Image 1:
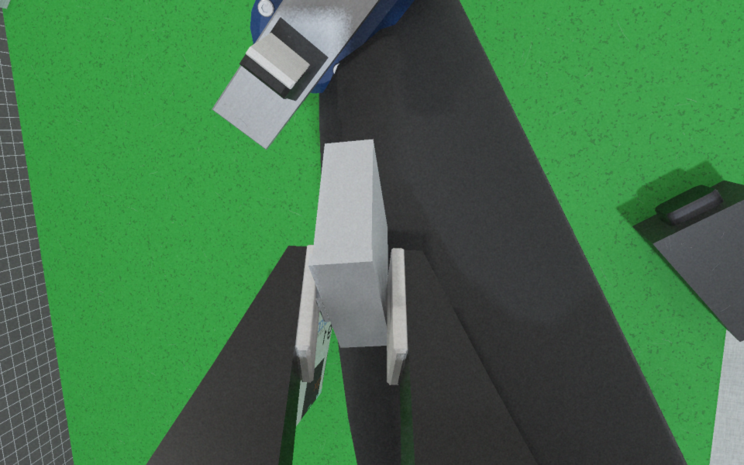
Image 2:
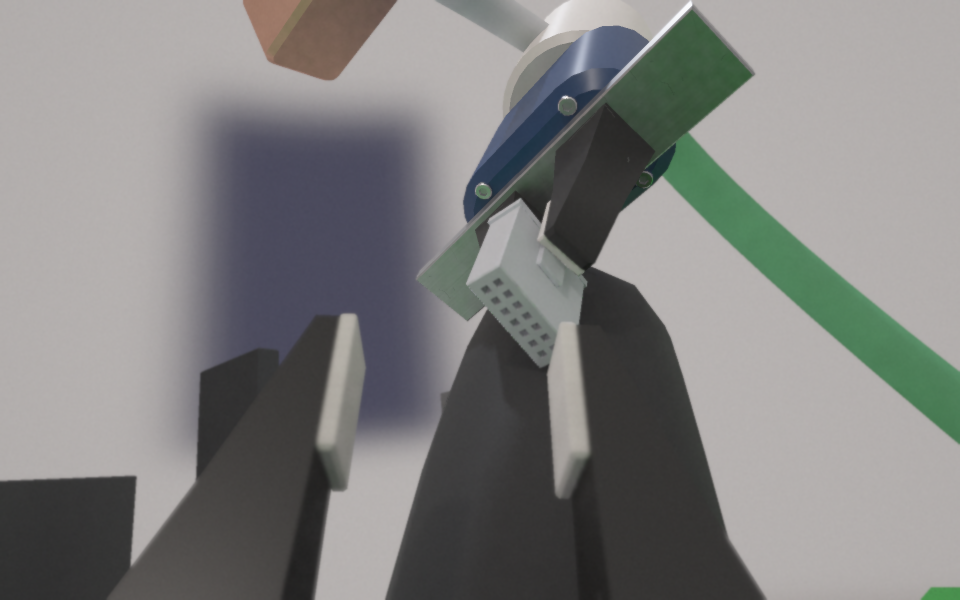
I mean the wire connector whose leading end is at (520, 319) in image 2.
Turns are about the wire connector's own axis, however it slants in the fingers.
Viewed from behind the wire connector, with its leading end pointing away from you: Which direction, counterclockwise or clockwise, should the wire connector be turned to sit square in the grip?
Clockwise
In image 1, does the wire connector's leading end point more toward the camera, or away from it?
Away
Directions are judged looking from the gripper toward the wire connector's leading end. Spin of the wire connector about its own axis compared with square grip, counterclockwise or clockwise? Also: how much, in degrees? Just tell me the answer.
Counterclockwise, 10 deg
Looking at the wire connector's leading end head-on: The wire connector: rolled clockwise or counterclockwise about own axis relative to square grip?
Clockwise
